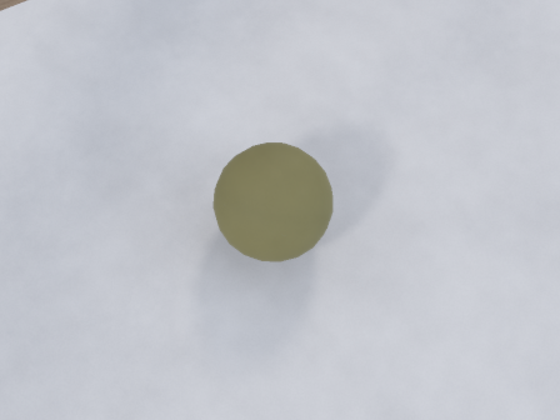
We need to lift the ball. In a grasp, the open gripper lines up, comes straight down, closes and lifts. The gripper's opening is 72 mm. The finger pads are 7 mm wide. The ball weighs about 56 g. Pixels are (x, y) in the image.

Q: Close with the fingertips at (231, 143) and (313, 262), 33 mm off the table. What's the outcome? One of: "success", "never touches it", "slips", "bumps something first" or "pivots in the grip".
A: success
